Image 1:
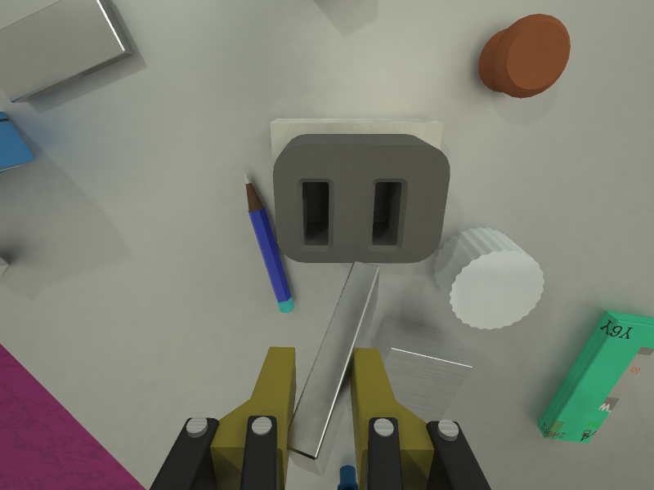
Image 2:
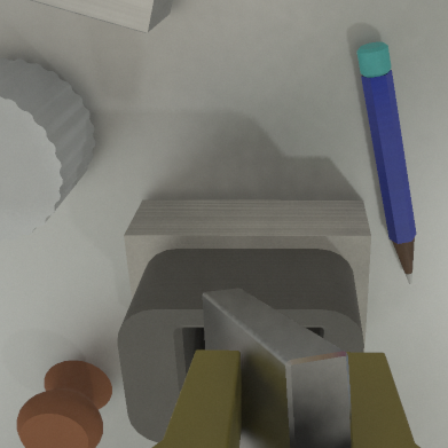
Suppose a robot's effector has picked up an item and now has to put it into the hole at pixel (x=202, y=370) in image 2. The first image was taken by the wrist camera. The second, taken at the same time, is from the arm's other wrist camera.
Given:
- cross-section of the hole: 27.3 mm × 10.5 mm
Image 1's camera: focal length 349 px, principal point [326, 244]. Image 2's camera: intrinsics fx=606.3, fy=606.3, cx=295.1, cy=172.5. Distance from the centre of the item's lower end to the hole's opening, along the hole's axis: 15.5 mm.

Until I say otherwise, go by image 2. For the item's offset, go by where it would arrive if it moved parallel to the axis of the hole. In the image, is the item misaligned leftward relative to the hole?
No
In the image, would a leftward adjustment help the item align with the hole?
Yes
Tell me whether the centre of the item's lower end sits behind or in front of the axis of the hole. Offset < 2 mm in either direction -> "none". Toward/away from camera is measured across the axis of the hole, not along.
in front
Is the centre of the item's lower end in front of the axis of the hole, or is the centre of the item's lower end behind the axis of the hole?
in front
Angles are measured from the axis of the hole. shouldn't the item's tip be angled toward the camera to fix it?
yes
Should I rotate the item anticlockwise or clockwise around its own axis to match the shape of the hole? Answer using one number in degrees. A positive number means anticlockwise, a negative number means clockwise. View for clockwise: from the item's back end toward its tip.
+0.8
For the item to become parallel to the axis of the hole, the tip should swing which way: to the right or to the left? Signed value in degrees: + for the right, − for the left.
+14.5
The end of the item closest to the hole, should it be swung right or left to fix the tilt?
It should be swung right.
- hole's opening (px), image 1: [387, 216]
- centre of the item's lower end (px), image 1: [366, 283]
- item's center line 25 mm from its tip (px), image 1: [346, 340]
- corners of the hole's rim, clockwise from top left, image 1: [376, 183], [403, 183], [397, 247], [372, 247]
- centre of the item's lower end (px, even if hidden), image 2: [224, 344]
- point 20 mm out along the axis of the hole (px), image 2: [191, 426]
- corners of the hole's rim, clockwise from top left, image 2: [180, 331], [218, 331], [223, 407], [187, 407]
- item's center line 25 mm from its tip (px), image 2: [252, 373]
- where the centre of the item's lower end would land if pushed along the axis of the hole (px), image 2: [231, 306]
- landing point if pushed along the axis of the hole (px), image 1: [362, 265]
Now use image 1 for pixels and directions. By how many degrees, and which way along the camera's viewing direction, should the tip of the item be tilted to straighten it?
18.2° away from the camera
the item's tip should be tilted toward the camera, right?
no
